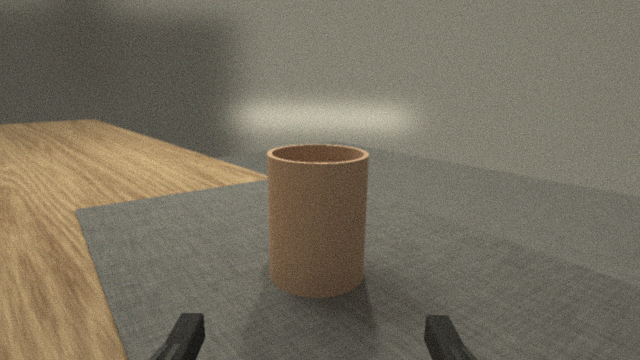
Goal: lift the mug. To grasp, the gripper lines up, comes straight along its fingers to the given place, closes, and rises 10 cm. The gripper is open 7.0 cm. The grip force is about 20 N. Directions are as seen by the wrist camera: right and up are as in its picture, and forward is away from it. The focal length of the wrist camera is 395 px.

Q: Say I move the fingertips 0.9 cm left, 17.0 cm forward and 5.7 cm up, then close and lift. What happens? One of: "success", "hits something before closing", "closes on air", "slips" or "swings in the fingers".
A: hits something before closing

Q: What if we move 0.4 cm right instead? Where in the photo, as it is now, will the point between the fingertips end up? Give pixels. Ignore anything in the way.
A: [327, 326]

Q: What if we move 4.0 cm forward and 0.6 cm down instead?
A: [316, 306]

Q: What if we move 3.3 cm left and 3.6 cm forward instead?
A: [235, 294]
